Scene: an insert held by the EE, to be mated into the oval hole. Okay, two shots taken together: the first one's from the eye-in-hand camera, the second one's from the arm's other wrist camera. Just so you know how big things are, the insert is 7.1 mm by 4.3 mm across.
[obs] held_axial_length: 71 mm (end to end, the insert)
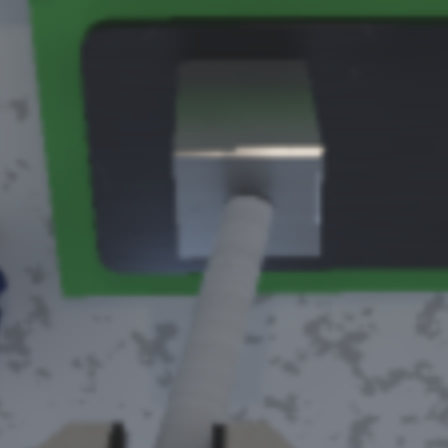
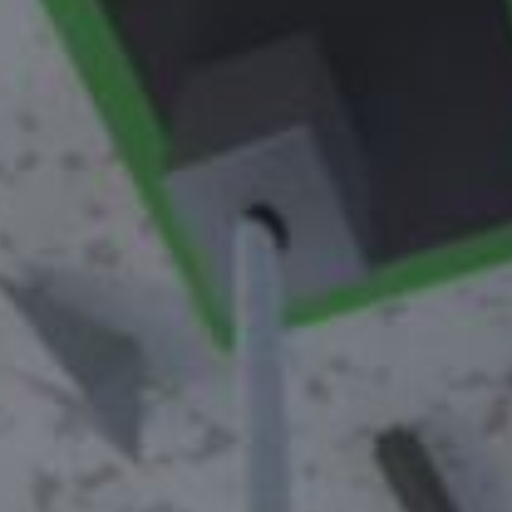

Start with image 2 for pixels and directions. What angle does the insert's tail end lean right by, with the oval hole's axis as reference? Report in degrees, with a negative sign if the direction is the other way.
+5
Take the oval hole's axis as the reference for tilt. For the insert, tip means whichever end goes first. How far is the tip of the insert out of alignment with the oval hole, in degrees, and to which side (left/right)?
5 degrees, left
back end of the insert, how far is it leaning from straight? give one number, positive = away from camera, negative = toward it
+9°
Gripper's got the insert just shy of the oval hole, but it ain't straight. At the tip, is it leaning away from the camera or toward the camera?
Toward
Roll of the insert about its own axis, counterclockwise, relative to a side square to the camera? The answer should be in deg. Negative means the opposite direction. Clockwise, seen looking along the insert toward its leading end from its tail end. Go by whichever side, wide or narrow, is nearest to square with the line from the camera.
+20
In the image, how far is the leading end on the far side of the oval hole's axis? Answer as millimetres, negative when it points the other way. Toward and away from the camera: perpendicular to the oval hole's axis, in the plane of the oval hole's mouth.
+1
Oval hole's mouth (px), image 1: (248, 206)
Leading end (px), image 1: (249, 208)
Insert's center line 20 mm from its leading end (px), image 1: (227, 290)
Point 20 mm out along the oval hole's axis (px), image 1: (253, 287)
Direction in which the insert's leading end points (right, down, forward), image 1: [0.17, -0.60, 0.79]
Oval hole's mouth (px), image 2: (267, 229)
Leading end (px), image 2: (256, 242)
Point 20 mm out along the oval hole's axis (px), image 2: (259, 323)
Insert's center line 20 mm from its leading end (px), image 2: (260, 362)
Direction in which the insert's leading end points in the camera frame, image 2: [-0.06, -0.71, 0.70]
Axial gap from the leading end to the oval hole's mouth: 2 mm
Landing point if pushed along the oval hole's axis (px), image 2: (257, 233)
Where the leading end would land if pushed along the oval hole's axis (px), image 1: (248, 199)
